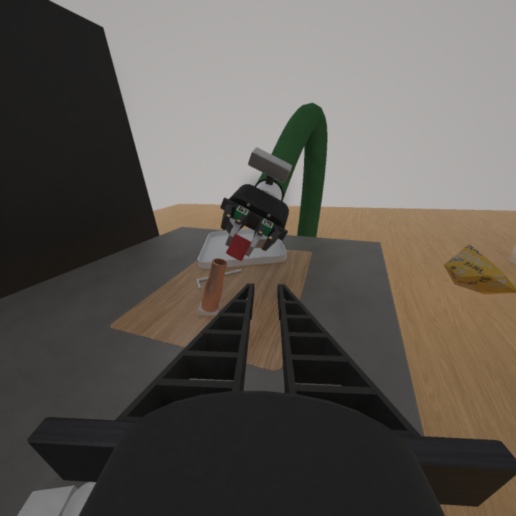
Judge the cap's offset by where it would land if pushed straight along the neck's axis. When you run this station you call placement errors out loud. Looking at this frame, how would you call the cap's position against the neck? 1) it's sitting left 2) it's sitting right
2
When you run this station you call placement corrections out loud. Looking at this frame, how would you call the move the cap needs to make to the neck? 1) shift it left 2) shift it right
1
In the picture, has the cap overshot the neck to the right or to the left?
It has overshot to the right.
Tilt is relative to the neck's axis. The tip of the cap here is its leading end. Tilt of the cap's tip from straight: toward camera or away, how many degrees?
Toward, 19.2°
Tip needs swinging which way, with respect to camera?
Away from the camera.
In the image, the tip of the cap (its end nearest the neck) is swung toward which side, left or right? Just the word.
left
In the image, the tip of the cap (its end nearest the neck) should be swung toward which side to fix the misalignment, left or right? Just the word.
right
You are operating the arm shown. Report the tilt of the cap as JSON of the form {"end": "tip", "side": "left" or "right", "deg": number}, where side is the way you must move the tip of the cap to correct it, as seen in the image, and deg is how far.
{"end": "tip", "side": "right", "deg": 13.2}
